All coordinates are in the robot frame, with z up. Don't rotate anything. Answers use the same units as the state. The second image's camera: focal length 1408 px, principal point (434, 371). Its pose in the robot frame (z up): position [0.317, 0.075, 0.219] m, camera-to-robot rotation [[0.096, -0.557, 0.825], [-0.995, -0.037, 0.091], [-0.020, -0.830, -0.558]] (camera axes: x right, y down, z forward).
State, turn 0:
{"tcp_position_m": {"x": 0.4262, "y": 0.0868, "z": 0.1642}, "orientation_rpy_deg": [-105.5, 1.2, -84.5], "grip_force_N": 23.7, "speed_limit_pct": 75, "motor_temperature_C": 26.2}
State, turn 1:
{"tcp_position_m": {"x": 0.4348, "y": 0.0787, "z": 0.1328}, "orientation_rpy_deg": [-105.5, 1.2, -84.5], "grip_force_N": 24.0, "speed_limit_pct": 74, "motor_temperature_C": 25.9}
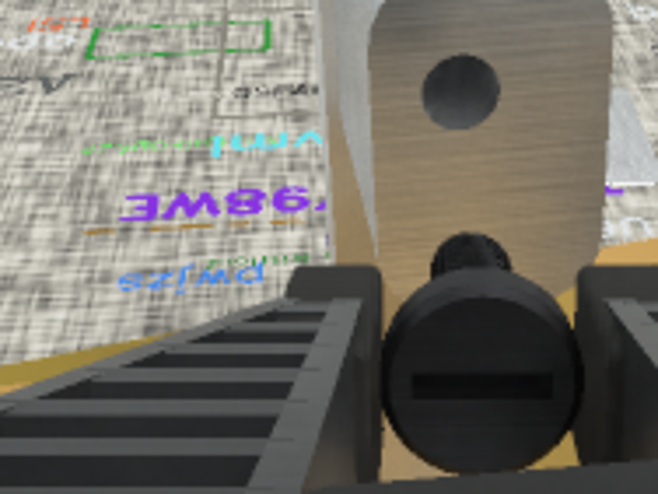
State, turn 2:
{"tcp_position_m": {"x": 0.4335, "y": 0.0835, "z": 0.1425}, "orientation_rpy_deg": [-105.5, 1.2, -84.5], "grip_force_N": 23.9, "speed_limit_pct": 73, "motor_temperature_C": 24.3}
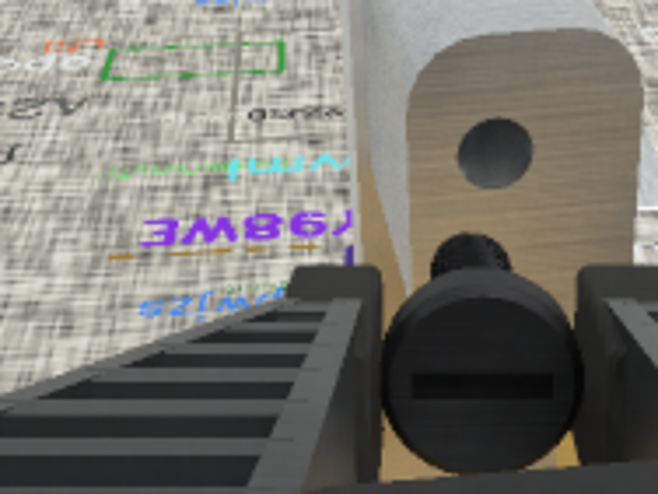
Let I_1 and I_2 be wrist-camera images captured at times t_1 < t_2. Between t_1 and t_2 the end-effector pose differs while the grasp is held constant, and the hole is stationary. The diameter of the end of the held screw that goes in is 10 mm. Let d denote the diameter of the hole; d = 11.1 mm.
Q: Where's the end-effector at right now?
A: {"x": 0.4335, "y": 0.0835, "z": 0.1425}
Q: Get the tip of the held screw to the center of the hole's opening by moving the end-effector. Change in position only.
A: {"x": 0.0375, "y": -0.0007, "z": -0.0023}
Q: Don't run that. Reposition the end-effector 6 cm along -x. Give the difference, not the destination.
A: {"x": -0.0600, "y": 0.0000, "z": 0.0000}
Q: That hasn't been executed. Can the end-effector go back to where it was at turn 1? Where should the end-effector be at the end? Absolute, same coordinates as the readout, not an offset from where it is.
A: {"x": 0.4348, "y": 0.0787, "z": 0.1328}
